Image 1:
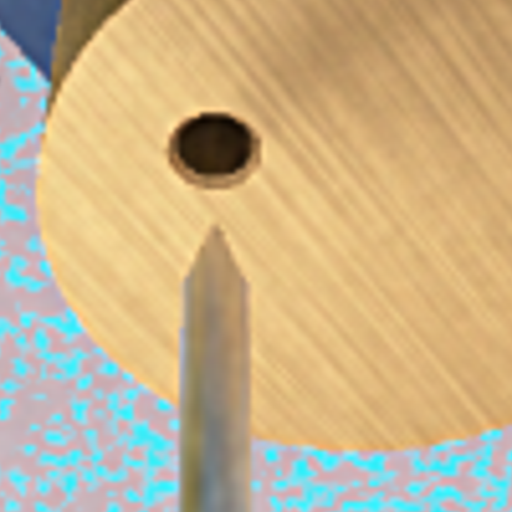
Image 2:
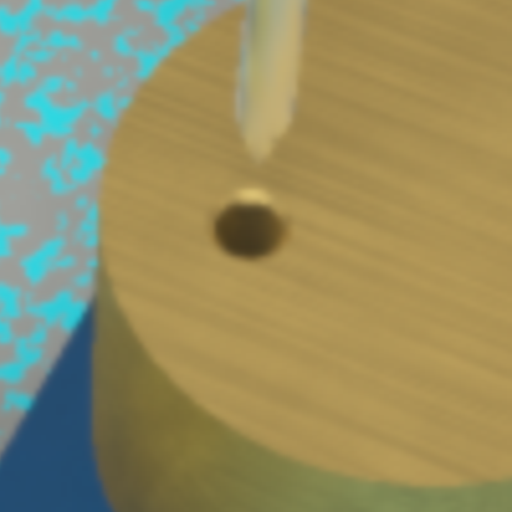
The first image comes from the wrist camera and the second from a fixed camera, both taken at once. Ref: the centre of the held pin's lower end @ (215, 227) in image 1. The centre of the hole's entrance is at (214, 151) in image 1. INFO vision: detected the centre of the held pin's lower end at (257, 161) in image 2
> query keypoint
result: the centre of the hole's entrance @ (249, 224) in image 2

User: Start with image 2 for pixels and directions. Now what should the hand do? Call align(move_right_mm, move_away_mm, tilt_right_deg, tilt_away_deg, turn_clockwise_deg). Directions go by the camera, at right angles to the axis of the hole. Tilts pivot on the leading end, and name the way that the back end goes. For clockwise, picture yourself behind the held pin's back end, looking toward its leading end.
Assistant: align(-0.2, 0.0, -1, 0, 0)
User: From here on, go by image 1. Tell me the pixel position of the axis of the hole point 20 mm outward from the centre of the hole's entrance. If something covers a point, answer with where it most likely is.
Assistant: (210, 316)
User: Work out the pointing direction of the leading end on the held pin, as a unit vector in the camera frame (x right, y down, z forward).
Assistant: [0.00, -0.69, 0.72]
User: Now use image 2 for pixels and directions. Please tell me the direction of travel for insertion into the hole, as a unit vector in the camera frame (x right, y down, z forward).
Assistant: [0.06, 0.59, 0.80]
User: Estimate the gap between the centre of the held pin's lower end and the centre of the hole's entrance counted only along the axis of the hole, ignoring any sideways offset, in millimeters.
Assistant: 10
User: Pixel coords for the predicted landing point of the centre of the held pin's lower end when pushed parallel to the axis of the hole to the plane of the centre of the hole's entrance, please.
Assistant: (252, 225)
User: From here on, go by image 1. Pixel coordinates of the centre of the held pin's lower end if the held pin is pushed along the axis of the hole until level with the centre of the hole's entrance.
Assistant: (216, 152)
